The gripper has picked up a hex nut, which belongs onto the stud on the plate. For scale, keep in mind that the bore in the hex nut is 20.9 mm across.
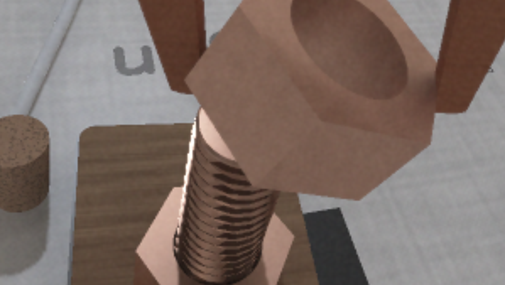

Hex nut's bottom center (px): (290, 105)
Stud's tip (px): (248, 123)
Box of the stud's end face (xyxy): [198, 87, 295, 163]
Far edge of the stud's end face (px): (258, 89)
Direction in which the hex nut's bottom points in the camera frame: [-0.55, 0.61, 0.57]
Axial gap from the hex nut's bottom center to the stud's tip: 15.5 mm
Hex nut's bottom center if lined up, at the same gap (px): (262, 65)
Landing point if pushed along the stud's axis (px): (272, 161)

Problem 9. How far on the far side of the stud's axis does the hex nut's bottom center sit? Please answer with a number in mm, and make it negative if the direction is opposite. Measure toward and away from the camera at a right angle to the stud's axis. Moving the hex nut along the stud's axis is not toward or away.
-7.2

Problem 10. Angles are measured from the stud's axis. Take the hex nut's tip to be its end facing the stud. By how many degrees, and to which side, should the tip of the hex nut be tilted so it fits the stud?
20° to the right
